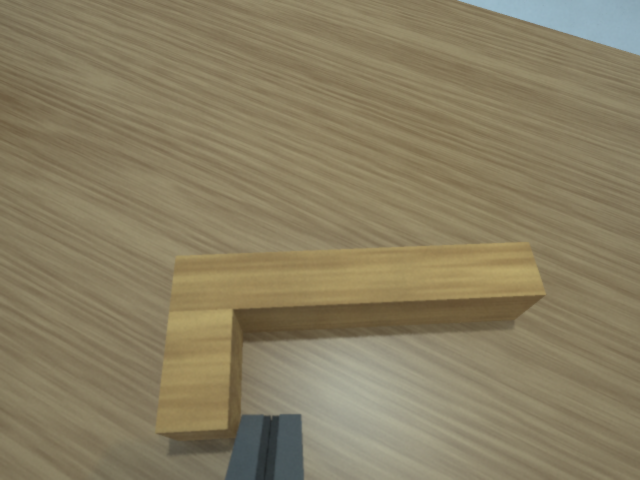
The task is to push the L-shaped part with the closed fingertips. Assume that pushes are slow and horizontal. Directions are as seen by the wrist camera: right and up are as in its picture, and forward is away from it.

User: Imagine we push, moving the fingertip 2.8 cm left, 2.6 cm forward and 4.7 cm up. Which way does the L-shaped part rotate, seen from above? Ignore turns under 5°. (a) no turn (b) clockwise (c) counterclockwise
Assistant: b

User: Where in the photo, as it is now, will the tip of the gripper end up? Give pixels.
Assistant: (195, 250)

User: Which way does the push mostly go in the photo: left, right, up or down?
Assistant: up

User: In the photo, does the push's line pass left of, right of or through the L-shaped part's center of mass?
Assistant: Left of it
